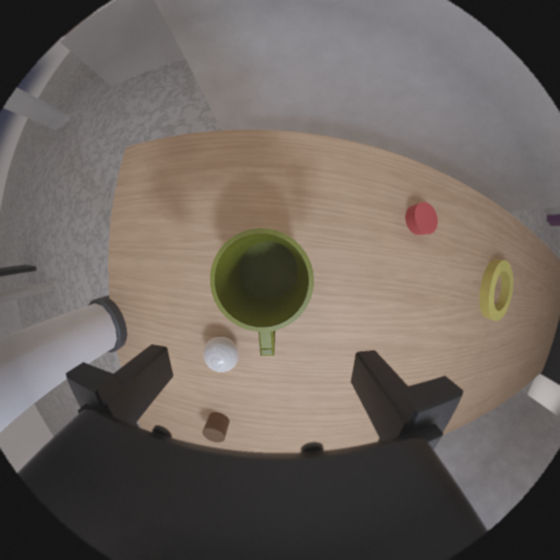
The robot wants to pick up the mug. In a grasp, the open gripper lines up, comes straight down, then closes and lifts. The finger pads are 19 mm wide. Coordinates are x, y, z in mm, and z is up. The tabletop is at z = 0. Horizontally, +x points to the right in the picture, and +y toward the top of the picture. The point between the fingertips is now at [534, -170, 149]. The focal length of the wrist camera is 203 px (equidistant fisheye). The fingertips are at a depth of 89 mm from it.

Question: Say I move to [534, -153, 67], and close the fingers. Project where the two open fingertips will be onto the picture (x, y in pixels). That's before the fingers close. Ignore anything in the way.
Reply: [215, 296] and [321, 297]

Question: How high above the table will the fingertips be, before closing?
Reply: 67 mm

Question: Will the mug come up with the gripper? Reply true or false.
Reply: true
